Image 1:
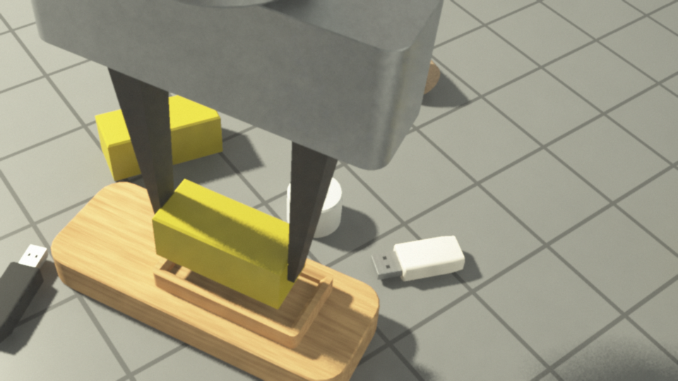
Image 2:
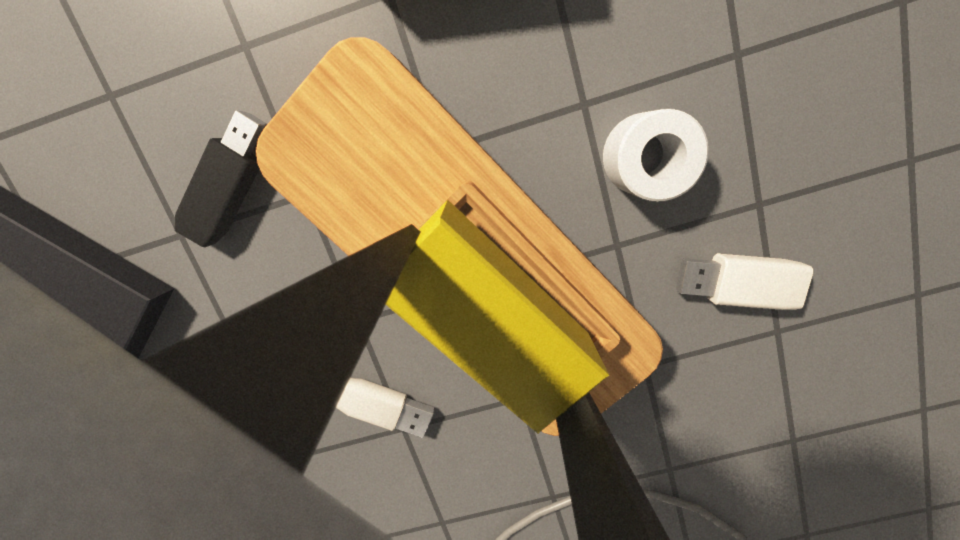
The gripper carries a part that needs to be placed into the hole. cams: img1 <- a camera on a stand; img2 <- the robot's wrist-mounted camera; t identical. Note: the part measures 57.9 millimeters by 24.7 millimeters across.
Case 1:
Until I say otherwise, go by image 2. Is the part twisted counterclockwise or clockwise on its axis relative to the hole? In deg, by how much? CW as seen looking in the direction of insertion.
1° counterclockwise
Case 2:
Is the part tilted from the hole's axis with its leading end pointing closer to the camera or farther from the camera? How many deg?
2° closer
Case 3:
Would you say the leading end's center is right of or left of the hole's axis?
left
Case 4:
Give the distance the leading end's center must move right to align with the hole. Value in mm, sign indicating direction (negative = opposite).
4.0
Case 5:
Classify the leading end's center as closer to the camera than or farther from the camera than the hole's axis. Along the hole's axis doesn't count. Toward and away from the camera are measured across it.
closer
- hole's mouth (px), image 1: (243, 272)
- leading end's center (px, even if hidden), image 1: (231, 261)
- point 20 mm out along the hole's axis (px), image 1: (242, 243)
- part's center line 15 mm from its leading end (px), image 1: (230, 240)
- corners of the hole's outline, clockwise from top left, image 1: (200, 225), (320, 277), (290, 324), (165, 268)
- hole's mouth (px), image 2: (504, 303)
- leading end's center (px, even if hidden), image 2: (491, 296)
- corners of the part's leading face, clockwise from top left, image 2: (448, 203), (583, 331), (528, 378), (394, 259)
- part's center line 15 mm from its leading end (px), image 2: (492, 317)
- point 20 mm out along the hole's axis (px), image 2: (507, 330)
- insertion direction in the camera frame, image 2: [0.02, -0.28, 0.96]
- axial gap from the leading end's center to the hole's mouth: 4.6 mm
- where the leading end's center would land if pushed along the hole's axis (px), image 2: (491, 291)
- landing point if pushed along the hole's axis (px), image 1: (231, 268)
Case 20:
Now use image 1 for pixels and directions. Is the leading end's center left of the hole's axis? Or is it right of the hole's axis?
left
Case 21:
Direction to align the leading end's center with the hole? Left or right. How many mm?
5.0 mm right
